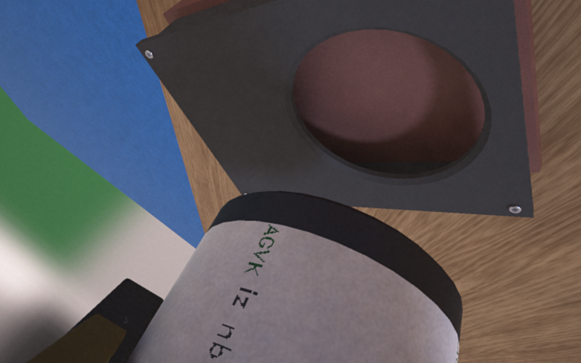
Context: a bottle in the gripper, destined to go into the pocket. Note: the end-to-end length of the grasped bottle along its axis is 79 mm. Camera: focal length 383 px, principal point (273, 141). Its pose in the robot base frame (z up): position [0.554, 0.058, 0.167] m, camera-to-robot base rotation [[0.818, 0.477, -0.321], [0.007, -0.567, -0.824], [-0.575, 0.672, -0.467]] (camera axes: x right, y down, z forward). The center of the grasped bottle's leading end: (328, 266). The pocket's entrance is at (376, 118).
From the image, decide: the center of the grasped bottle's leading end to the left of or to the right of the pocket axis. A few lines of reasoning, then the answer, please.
Leading end at (328, 266), pocket at (376, 118)
Gap along the axis ≈ 61.7 mm
Pushed straight in, it lands at (382, 118)
Its miss has a component of 4.8 px right
Scale that way ≈ 2.8 px/mm
Offset = 4.8 / 2.8 = 1.7 mm
Final answer: right
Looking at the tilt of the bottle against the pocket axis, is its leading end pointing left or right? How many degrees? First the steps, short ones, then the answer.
Leading end at (328, 266)
20 mm back along its center line: (301, 341)
If it were straight, that would be at (301, 341)
The difference has a component of 0.0 px right
At about 4.41 px/mm, that's 0.0 / 4.41 = 0.0 mm
Its back end leans asin(0.0 / 20) = 0° that way
Final answer: 0°
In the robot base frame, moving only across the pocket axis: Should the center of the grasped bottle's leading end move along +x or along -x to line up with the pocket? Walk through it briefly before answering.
Move right ≈ -1.7 mm, along [0.98, 0.01, -0.19]
Move to the far side ≈ 1.0 mm, along [0.03, -0.99, 0.11]
x: -1.7 × 0.98 + 1.0 × 0.03 = -1.6 mm
Final answer: -x
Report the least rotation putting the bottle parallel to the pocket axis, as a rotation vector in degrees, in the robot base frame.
[0, 0, 0]
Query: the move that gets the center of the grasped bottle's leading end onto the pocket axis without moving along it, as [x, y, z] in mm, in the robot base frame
[-1.7, -1.0, 0.4]
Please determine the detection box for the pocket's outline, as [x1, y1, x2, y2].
[289, 33, 484, 182]
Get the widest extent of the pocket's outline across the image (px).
198 px
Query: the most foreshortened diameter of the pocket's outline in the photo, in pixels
144 px
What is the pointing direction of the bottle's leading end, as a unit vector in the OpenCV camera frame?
[0.40, -0.68, 0.61]
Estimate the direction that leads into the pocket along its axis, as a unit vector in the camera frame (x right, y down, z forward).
[0.40, -0.68, 0.61]
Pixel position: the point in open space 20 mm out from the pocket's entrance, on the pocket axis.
(362, 156)
